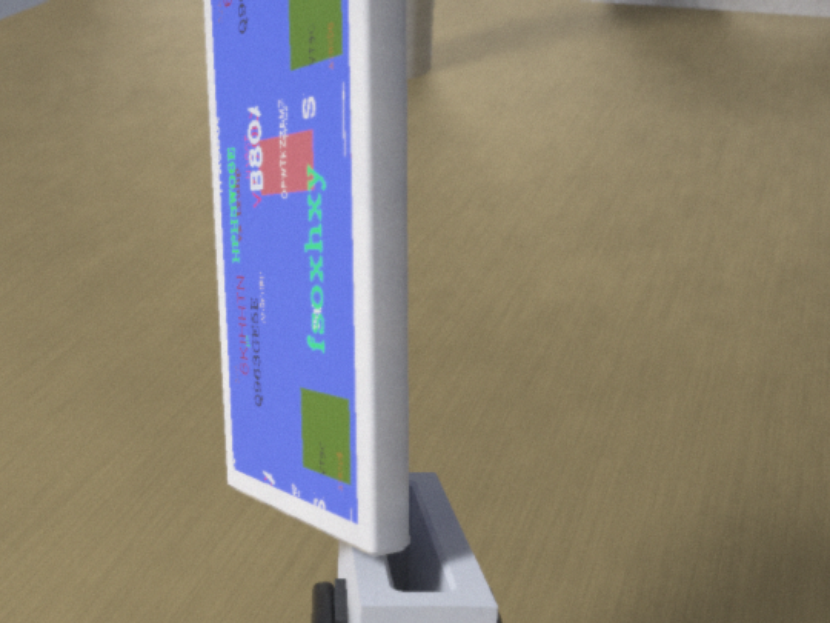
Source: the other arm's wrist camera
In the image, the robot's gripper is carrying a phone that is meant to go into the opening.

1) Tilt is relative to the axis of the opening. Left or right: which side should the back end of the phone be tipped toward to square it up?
Right

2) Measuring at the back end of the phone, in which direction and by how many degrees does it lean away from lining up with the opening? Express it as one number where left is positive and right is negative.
+2°

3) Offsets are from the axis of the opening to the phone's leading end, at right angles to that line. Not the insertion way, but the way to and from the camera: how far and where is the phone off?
1.5 mm too close to the camera

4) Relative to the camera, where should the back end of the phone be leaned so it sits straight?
Toward the camera

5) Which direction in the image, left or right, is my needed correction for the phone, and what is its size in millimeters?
Right, 18.4 mm
